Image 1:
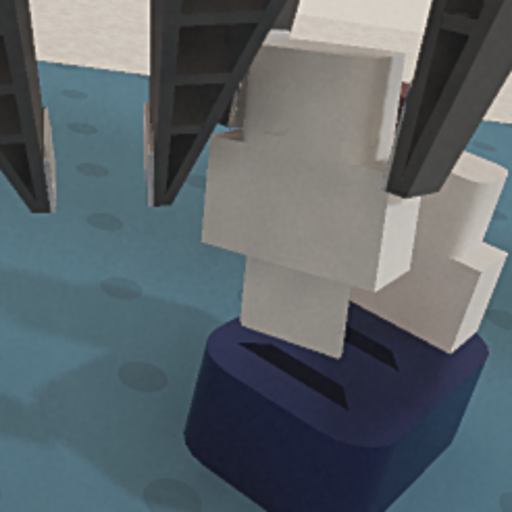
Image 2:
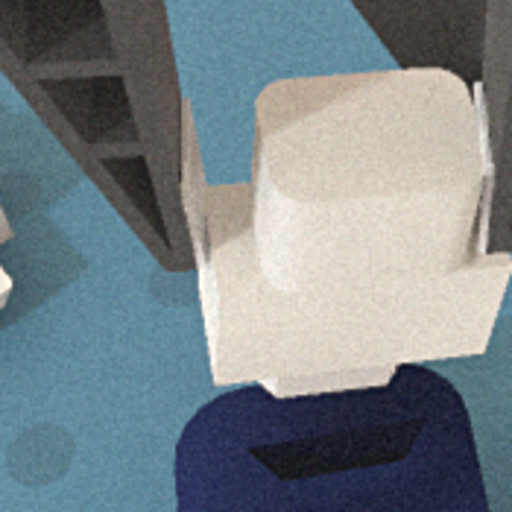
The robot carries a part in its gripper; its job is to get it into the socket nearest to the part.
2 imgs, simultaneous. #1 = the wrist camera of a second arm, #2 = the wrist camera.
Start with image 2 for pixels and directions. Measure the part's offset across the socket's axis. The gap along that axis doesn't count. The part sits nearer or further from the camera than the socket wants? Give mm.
Further, 6.0 mm.
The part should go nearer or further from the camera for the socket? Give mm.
Nearer, 6.0 mm.
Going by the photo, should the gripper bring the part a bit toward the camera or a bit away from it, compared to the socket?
A bit toward the camera, 6.0 mm.
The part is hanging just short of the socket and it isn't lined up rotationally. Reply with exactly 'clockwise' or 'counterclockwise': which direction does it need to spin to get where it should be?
clockwise
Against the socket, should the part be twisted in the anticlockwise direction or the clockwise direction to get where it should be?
clockwise
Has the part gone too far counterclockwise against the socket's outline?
Yes
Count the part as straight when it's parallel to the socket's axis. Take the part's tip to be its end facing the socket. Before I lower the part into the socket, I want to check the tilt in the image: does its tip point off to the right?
No
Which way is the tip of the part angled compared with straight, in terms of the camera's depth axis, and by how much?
Away from the camera, 3°
